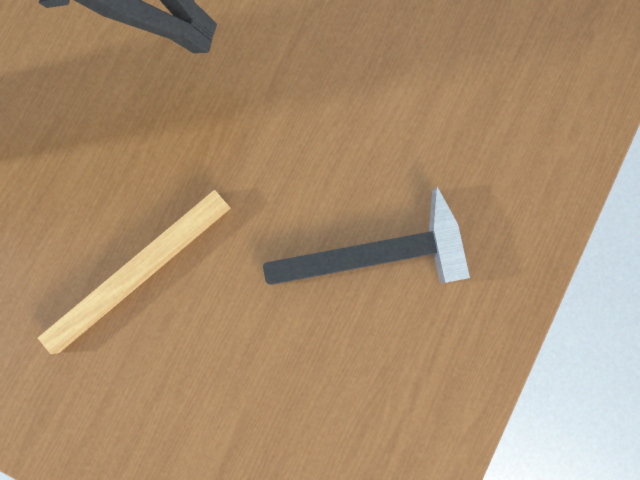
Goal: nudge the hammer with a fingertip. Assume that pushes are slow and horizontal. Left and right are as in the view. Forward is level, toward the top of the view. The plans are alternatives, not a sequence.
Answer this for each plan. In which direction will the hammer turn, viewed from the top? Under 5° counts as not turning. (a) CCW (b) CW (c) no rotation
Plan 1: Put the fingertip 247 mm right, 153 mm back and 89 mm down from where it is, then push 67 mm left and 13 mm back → b
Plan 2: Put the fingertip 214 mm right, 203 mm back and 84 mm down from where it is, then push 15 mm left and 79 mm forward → a
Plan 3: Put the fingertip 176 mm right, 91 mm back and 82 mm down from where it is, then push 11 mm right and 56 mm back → c
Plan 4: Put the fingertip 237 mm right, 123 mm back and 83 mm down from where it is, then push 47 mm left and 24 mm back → c
